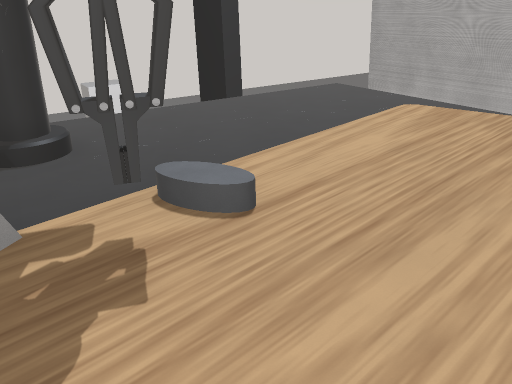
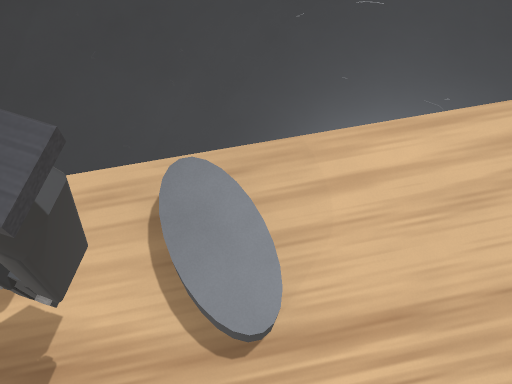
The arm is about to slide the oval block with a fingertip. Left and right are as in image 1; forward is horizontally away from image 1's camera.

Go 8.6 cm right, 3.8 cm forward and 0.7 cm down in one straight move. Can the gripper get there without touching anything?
Yes.
